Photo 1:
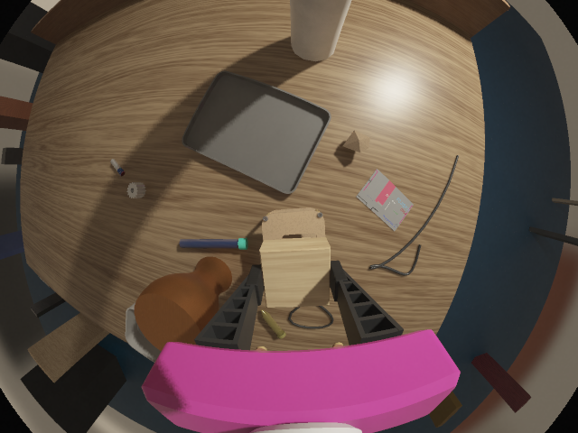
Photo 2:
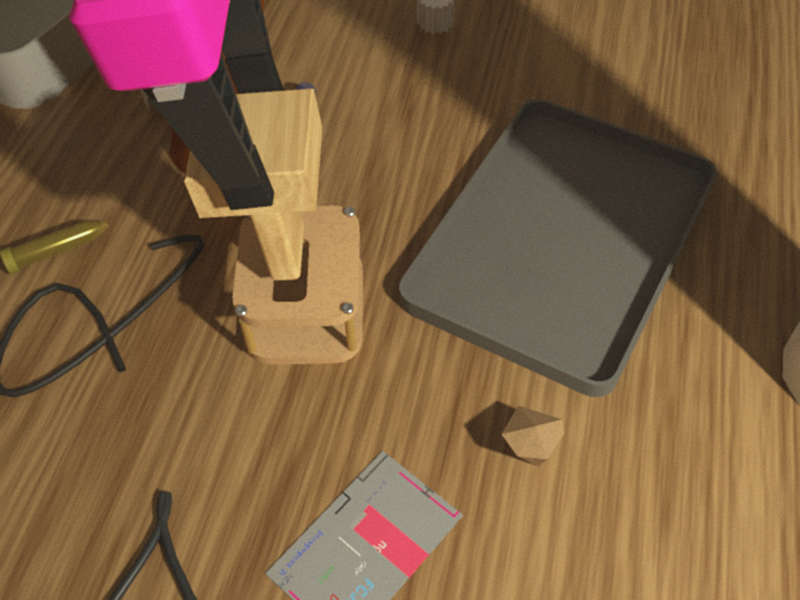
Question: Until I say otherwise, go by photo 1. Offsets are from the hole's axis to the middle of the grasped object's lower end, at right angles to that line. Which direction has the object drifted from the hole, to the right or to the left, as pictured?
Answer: It has drifted to the left.

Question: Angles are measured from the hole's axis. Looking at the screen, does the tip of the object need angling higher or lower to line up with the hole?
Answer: Lower
